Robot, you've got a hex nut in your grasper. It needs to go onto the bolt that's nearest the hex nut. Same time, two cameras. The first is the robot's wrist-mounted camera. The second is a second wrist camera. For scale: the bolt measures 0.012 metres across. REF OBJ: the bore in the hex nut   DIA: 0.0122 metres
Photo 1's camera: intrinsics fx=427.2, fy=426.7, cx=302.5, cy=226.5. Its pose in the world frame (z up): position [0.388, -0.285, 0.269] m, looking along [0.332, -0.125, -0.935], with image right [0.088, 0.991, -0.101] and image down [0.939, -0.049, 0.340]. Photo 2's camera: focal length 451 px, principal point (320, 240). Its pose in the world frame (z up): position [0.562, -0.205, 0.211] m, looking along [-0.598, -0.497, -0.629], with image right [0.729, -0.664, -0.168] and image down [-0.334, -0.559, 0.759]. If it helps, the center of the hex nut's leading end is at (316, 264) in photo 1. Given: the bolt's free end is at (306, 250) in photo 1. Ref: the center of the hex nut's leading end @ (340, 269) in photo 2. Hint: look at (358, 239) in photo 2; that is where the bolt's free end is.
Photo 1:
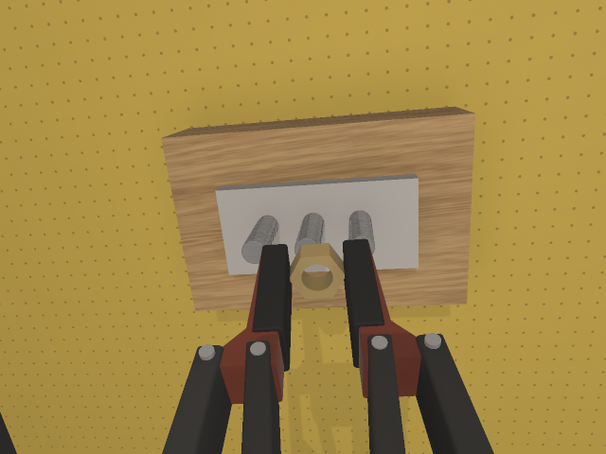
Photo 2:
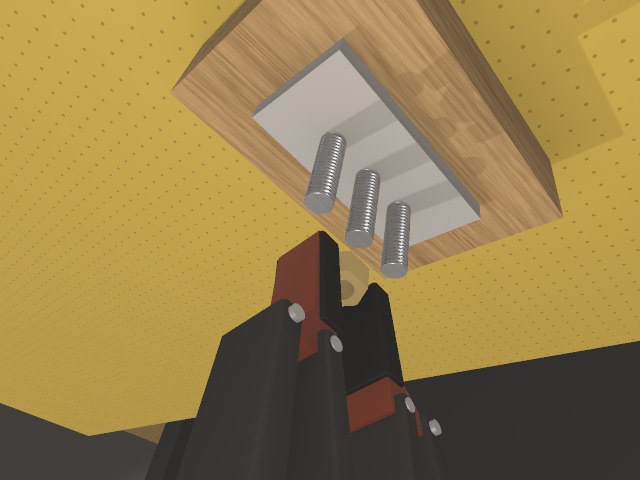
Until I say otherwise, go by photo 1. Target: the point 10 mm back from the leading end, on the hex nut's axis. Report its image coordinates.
(317, 277)
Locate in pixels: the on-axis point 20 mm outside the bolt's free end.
(302, 269)
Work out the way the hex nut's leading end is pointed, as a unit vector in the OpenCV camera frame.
[0.02, -0.45, 0.89]
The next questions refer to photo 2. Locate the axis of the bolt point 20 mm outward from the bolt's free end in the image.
(352, 279)
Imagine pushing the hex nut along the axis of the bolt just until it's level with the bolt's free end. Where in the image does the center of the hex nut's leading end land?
(346, 232)
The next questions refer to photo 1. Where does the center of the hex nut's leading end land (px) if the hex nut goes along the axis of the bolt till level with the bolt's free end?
(319, 246)
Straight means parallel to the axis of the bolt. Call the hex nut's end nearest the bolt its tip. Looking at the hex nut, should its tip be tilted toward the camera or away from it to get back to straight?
away
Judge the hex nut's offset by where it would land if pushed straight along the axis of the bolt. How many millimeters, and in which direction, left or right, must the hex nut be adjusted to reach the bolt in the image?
5.4 mm, left
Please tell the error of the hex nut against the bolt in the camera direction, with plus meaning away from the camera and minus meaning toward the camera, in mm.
-3.1 mm
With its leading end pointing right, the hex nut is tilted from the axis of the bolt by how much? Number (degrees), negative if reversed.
-6
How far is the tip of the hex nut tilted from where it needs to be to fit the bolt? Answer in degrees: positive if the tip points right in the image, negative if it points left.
-6°
